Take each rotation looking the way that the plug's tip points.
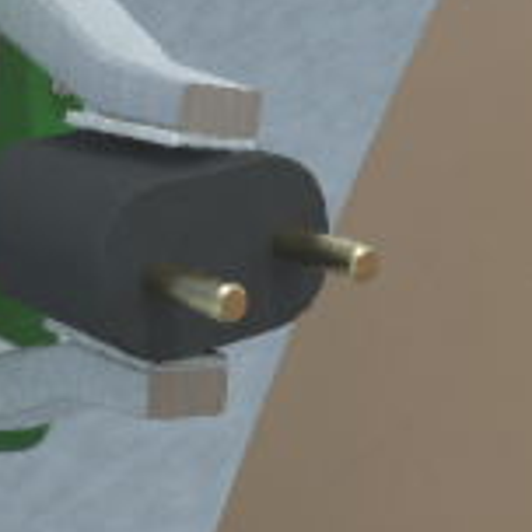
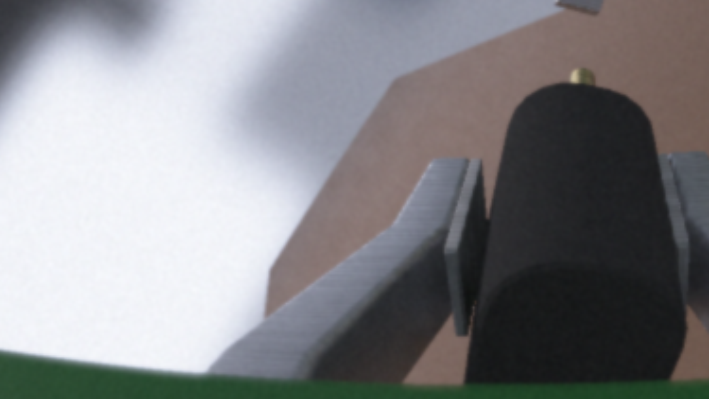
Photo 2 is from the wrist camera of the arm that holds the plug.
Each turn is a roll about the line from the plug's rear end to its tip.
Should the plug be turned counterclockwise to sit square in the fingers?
yes
